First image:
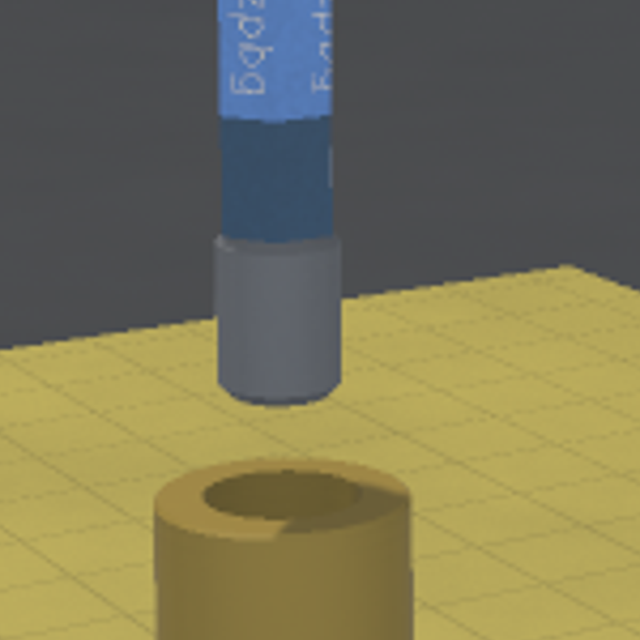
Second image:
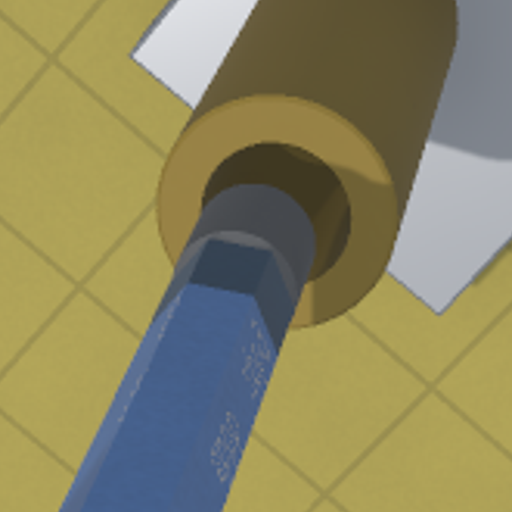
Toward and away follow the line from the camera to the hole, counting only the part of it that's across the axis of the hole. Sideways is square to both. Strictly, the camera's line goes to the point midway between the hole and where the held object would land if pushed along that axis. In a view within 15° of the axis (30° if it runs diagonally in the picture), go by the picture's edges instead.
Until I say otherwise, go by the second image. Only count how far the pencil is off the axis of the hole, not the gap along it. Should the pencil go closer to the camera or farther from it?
Farther

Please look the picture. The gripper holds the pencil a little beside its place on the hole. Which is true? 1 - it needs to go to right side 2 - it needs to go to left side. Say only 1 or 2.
1

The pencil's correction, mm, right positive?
0.7 mm
